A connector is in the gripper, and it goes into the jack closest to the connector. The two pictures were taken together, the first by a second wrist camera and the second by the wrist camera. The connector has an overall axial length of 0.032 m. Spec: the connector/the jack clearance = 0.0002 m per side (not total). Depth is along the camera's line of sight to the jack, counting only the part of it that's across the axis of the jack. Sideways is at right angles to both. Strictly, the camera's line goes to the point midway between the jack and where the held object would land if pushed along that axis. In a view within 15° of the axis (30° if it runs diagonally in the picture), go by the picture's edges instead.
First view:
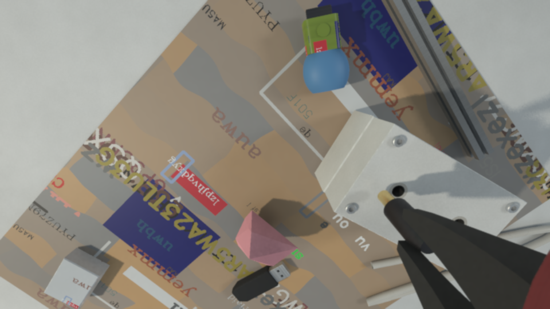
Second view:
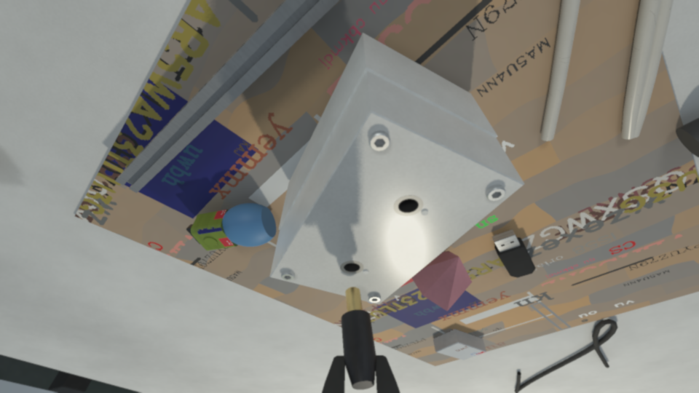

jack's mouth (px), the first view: (398, 191)
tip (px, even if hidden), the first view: (382, 194)
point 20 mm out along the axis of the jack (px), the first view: (424, 213)
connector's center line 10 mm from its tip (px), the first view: (394, 207)
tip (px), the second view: (352, 289)
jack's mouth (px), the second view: (351, 267)
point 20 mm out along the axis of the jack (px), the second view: (352, 322)
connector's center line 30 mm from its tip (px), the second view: (362, 377)
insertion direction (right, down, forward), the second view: [0.00, -0.69, 0.72]
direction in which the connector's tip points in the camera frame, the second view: [-0.09, -0.64, 0.77]
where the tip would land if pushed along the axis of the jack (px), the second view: (352, 280)
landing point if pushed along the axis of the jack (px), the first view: (379, 191)
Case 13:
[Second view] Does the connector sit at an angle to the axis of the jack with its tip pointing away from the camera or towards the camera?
away
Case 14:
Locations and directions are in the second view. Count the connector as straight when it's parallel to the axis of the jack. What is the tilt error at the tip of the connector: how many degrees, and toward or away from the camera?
4° away from the camera
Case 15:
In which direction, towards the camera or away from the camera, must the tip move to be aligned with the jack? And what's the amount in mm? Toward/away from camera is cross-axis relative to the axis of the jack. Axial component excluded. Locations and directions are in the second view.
towards, 8.8 mm
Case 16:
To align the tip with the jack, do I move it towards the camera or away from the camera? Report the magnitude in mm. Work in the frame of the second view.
towards, 8.8 mm
